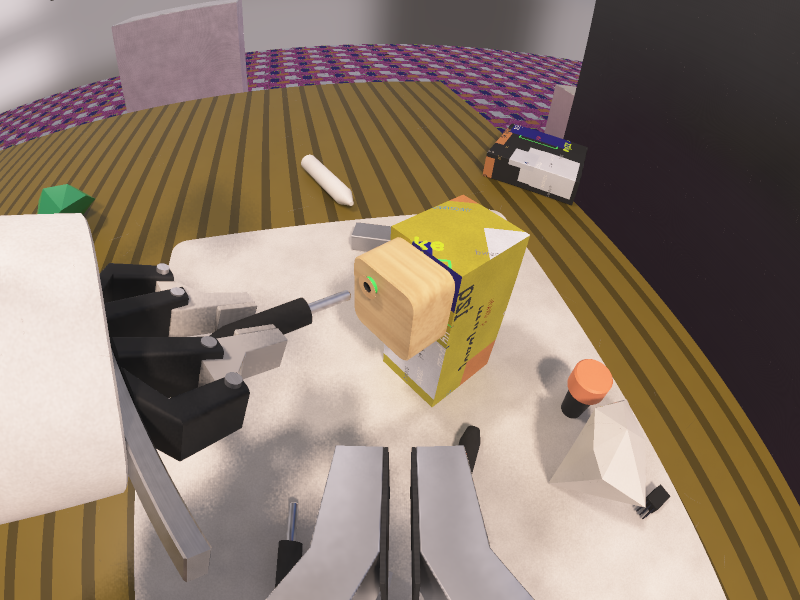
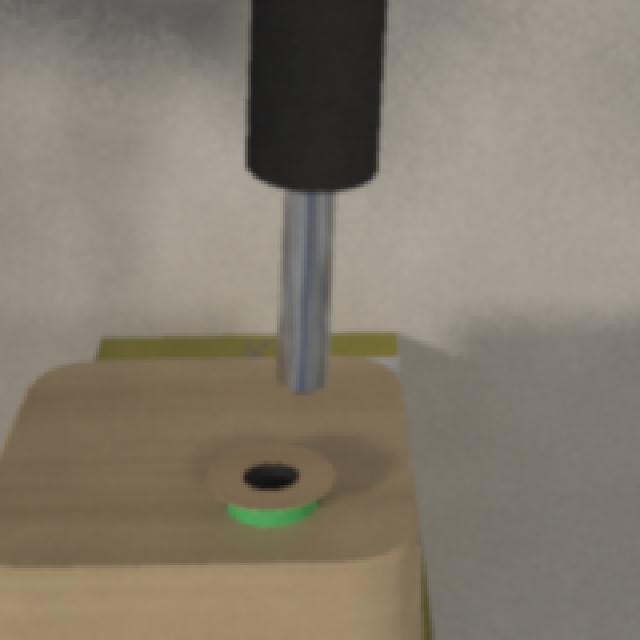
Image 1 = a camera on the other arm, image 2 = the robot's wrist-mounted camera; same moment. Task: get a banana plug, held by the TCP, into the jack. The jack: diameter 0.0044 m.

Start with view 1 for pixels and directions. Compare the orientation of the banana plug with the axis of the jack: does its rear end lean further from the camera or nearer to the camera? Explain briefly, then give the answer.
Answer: Leading end at [349, 294]
30 mm back along its center line: [274, 322]
If it were straight, that would be at [278, 332]
The difference has a component of 0.8 px nearer to the camera
At about 0.72 px/mm, that's 0.8 / 0.72 = 1.1 mm
Its rear end leans asin(1.1 / 30) = 2° that way, so its leading end points further from the camera
Answer: Nearer
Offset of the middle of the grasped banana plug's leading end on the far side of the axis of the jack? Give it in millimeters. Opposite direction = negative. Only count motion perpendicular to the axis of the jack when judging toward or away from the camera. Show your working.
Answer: View 1: leading end at [349, 294], jack at [367, 287]
View 2: leading end at [301, 384], jack at [271, 476]
Let g be the gap along the axis, d the offset away from view 1's camera, and s the offset downward in view 1
s ≈ -0.8 mm
In view 1 it looks 7.1 mm out along the axis: 0.89 g + 0.46 d = 7.1
In view 2 it looks 2.6 mm across the axis (right is positive): 0.68 d - 0.74 s = 2.6
Solving: g = 6.5 mm, d = 3.0 mm
Answer: 3.0
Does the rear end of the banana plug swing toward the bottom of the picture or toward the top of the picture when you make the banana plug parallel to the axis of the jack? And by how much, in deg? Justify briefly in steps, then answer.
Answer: Leading end at [349, 294]
30 mm back along its center line: [274, 322]
If it were straight, that would be at [278, 332]
The difference has a component of 10.8 px toward the top of the picture
At about 2.98 px/mm, that's 10.8 / 2.98 = 3.6 mm
Its rear end leans asin(3.6 / 30) = 7° that way, so its leading end points toward the bottom of the picture
Answer: 7° down
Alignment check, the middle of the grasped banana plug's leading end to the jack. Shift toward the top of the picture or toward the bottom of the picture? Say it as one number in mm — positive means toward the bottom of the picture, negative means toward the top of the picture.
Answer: 0.8
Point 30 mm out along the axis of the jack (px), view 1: [297, 325]
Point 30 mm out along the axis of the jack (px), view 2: [258, 90]
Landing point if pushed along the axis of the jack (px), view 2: [304, 464]
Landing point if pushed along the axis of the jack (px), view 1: [362, 287]
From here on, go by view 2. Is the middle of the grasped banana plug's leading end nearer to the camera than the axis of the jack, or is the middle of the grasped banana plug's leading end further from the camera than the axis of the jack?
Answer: Further
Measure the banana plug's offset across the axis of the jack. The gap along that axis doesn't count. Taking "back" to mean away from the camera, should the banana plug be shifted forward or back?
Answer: forward
